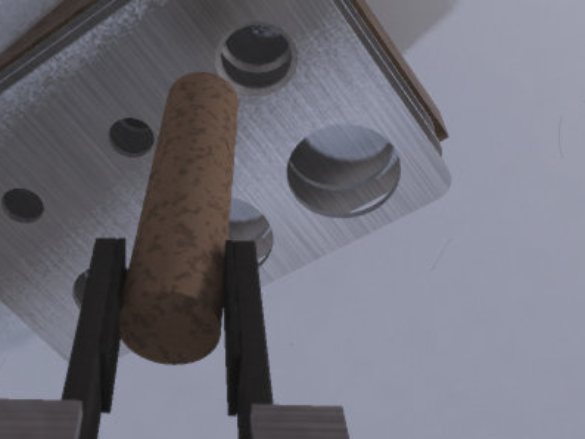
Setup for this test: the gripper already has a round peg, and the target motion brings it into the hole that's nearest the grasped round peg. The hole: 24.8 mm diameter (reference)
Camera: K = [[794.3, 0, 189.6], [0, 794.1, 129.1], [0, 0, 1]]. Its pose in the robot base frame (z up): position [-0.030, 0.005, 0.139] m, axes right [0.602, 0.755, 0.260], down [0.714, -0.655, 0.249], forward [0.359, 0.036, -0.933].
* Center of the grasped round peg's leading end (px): (202, 103)
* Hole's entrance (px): (256, 59)
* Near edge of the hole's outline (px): (260, 27)
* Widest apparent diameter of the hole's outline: 71 px
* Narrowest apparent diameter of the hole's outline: 64 px
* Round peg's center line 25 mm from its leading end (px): (195, 147)
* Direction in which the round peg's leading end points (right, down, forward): [0.09, -0.54, 0.83]
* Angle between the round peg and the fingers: 9°
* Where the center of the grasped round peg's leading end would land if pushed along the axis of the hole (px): (209, 61)
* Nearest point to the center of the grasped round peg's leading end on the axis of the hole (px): (254, 102)

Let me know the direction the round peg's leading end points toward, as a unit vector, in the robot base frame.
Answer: [-0.03, 0.45, -0.89]

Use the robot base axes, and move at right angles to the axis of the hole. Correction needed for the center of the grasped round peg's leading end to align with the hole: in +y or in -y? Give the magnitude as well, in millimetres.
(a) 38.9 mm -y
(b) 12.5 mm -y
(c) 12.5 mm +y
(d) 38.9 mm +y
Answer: c

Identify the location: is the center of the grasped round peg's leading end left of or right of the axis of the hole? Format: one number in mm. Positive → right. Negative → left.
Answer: -16.2

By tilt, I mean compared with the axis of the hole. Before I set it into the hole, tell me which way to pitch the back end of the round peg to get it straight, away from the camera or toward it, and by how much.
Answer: Toward the camera by 2°

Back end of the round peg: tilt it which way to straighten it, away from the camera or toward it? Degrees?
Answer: Toward the camera, 2°

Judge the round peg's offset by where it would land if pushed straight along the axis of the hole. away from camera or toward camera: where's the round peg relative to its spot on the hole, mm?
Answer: away from camera, 2.3 mm

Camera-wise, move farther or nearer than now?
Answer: Nearer
